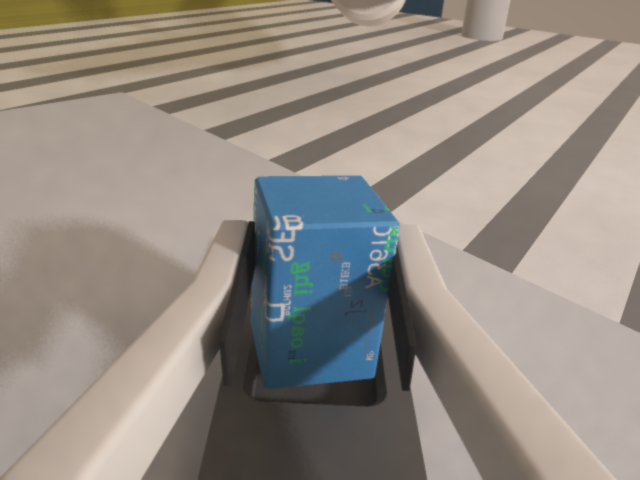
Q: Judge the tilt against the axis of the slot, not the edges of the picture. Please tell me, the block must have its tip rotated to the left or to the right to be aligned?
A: To the right.

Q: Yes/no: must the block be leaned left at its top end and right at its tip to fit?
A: yes

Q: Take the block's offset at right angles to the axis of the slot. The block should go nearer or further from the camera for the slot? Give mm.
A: Further, 2 mm.

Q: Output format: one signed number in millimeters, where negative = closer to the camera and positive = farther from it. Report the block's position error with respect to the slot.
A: -2

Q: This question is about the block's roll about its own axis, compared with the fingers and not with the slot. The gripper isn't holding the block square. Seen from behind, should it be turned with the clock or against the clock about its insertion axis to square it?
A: It should be turned with the clock.

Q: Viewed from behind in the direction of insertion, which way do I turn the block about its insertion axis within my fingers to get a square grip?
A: Clockwise

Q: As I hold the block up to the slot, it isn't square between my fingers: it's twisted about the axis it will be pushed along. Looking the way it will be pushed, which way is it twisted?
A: Counterclockwise

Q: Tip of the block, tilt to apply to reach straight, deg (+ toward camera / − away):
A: -2°

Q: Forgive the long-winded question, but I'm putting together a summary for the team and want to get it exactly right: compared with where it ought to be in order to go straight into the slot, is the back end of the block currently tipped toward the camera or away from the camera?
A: Away

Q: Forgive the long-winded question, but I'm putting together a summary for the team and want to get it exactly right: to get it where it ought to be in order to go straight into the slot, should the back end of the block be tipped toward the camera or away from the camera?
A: Toward

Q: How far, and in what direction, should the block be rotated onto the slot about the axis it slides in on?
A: 14 degrees clockwise

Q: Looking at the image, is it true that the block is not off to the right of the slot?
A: Yes
